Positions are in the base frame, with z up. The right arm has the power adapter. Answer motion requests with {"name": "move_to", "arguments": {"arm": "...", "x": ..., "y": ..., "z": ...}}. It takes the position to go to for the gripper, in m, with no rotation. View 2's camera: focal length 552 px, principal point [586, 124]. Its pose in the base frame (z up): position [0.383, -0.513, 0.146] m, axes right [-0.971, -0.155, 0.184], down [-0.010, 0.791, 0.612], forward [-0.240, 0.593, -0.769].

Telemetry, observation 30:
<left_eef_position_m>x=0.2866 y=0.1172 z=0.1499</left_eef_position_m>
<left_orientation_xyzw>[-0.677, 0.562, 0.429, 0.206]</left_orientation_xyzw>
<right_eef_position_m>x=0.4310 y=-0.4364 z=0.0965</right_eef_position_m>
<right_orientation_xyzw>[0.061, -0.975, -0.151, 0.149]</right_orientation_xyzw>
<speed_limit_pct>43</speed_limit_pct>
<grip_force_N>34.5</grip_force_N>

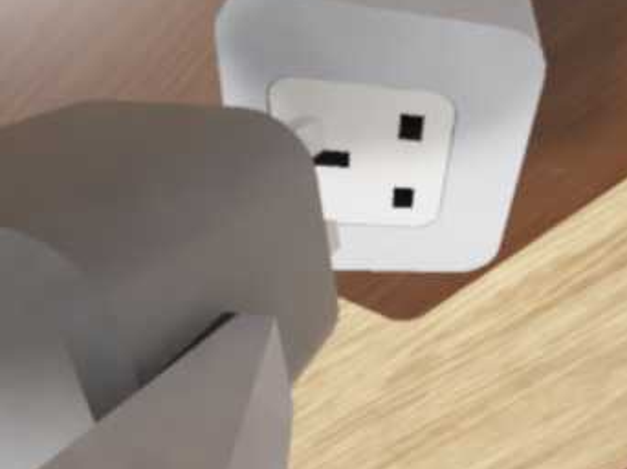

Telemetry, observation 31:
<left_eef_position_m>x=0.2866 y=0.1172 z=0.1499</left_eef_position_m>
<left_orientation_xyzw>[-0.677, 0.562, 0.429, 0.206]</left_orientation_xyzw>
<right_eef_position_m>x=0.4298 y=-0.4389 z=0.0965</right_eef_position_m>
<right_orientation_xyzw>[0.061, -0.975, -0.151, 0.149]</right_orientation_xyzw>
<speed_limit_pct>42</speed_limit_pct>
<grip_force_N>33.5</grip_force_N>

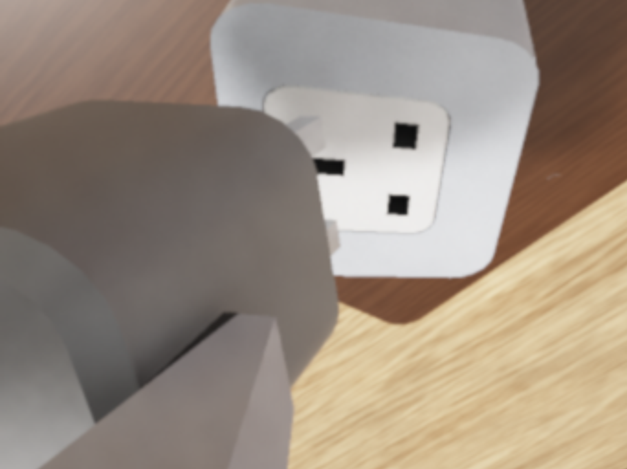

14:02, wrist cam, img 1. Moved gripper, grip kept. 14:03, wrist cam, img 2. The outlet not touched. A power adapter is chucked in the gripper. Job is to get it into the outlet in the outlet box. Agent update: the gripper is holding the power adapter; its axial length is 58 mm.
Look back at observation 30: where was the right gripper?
x=0.4310 y=-0.4364 z=0.0965
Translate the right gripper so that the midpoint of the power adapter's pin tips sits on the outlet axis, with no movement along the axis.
{"name": "move_to", "arguments": {"arm": "right", "x": 0.4168, "y": -0.4310, "z": 0.0965}}
